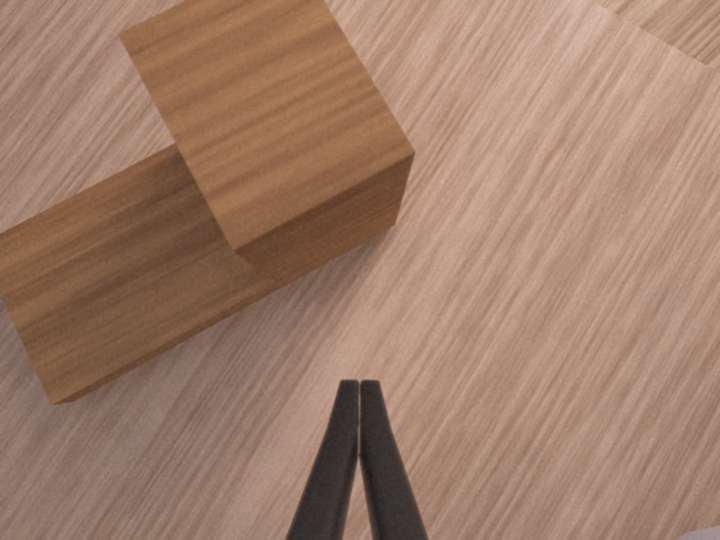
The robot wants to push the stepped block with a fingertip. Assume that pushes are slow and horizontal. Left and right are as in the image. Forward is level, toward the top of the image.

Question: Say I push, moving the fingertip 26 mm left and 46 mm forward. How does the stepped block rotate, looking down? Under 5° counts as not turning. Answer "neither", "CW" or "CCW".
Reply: neither
